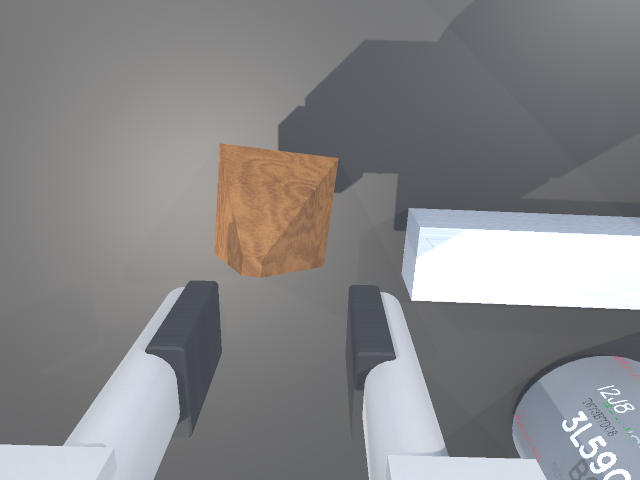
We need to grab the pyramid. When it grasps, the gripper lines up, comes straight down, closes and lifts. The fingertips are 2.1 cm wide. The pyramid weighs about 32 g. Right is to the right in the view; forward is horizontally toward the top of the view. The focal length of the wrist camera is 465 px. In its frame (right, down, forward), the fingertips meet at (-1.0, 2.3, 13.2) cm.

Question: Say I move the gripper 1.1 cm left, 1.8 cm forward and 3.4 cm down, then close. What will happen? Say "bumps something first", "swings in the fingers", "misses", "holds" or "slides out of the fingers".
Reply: holds
